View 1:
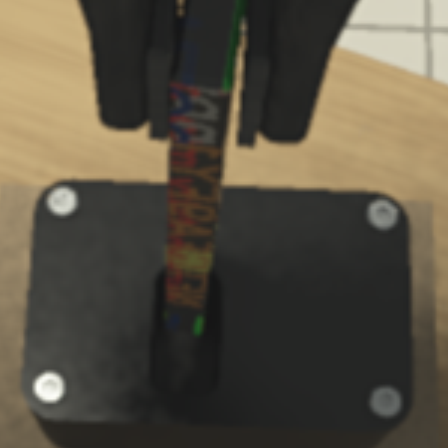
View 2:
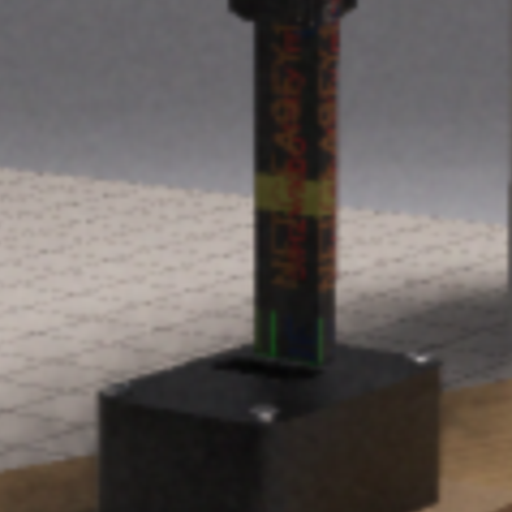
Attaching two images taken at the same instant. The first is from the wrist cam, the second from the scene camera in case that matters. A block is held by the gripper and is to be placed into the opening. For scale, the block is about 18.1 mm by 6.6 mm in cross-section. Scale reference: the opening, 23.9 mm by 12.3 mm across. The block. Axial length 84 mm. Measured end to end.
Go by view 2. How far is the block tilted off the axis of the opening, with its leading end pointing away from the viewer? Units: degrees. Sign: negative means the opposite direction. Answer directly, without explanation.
0
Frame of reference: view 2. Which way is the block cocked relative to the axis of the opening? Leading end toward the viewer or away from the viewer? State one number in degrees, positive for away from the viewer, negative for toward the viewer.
0
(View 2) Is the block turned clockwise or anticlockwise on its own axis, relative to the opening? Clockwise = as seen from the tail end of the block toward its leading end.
clockwise
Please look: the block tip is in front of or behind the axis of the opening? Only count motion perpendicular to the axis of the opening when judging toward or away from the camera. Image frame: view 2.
in front
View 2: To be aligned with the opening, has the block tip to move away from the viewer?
yes
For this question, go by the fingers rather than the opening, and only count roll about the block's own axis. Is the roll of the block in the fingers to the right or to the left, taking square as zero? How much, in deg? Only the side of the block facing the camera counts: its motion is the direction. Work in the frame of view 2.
4° left
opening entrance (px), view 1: (187, 328)
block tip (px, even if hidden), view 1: (189, 286)
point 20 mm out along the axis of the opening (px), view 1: (190, 291)
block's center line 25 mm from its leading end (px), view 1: (194, 231)
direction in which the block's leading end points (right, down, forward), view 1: [-0.02, 0.25, 0.97]
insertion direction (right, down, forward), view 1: [-0.02, 0.25, 0.97]
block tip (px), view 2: (294, 358)
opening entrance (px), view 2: (267, 368)
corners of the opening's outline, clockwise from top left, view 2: (205, 366), (238, 356), (330, 370), (298, 381)
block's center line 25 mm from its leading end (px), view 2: (295, 242)
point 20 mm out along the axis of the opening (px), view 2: (267, 277)
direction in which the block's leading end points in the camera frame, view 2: [0.00, 0.97, 0.22]
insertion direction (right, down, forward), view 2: [0.00, 0.97, 0.22]
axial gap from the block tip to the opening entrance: 0.33 cm
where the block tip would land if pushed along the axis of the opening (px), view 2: (294, 373)
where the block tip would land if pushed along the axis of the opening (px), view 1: (189, 292)
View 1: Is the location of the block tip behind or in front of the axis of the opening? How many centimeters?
0.70 cm behind
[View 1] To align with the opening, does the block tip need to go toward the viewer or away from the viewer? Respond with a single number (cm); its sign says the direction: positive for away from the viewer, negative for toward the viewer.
-0.70
